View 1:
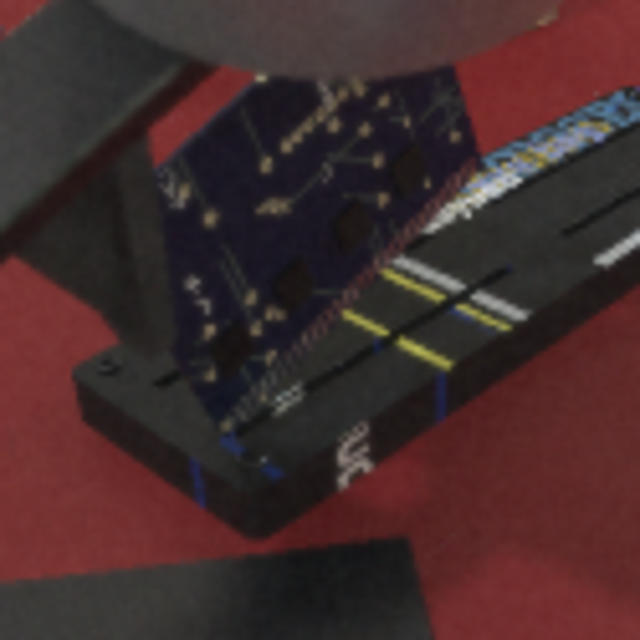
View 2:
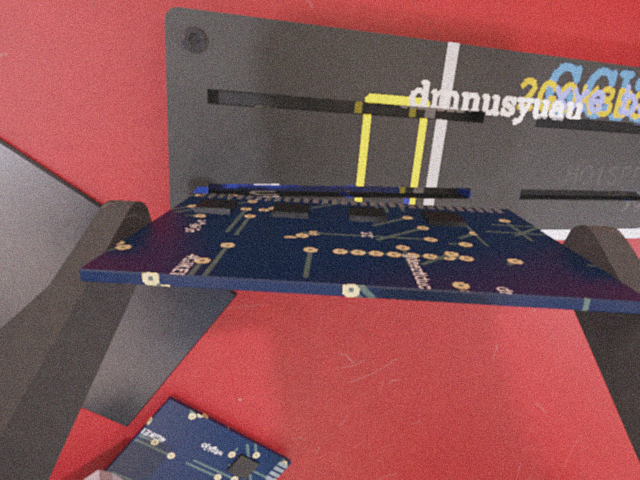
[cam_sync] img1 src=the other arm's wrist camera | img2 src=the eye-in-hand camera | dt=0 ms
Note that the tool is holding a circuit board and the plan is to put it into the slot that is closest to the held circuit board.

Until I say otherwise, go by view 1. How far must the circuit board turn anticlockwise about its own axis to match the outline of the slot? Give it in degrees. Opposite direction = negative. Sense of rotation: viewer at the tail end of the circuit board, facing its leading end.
-2

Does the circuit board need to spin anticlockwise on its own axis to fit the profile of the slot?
No

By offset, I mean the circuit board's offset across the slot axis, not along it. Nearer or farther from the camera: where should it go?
farther

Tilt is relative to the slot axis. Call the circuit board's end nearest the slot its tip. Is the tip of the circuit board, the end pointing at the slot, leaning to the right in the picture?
Yes

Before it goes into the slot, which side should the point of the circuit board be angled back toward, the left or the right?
It should be angled back toward the left.

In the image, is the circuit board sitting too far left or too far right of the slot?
Left

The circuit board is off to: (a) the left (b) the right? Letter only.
a

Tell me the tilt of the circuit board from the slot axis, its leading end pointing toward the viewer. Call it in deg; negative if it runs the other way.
-14

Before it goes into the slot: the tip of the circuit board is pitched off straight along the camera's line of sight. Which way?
Away from the lens
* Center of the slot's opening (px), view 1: [383, 342]
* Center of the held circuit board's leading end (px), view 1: [360, 292]
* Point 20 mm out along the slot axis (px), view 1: [379, 240]
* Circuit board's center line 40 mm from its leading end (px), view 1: [280, 106]
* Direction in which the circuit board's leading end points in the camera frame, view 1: [0.25, 0.61, 0.75]
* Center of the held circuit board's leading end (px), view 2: [350, 204]
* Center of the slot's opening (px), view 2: [351, 191]
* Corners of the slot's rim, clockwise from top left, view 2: [209, 183], [470, 188], [468, 198], [209, 195]
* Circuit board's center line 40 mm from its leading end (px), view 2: [358, 272]
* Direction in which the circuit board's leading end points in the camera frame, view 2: [0.04, -0.31, 0.95]
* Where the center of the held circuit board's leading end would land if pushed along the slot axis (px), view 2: [332, 192]
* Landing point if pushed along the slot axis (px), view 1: [363, 354]

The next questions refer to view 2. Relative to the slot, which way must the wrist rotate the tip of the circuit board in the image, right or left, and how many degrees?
Left, 19 degrees

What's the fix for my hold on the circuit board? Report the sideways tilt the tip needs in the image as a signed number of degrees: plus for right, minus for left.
-19°

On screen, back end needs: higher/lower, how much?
Lower, 2°

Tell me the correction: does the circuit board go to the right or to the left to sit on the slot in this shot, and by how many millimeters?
To the right, 5.0 millimeters

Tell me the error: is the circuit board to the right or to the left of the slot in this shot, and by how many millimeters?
To the left, 5.0 millimeters
